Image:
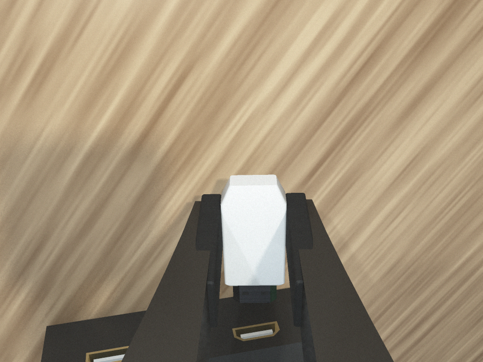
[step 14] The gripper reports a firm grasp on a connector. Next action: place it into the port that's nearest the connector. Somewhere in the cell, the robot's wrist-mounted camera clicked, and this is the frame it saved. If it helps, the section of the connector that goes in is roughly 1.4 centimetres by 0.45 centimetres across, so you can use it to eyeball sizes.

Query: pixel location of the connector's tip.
[254, 298]

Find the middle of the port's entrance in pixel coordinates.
[256, 331]

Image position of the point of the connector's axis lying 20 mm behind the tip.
[254, 249]

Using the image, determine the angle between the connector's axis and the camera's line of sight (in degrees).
47

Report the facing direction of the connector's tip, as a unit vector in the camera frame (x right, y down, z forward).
[0.02, 0.87, 0.50]

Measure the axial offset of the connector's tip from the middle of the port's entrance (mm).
16.5

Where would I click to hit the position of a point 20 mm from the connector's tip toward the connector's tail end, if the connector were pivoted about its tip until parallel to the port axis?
[254, 249]

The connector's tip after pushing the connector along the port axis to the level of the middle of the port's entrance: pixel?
[255, 334]

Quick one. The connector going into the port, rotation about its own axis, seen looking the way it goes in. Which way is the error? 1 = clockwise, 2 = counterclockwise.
1

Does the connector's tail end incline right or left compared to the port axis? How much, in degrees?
0 degrees

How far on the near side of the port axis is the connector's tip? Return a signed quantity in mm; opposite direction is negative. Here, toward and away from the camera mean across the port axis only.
+1.5

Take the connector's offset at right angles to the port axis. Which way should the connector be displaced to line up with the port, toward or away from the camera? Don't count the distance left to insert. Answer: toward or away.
away
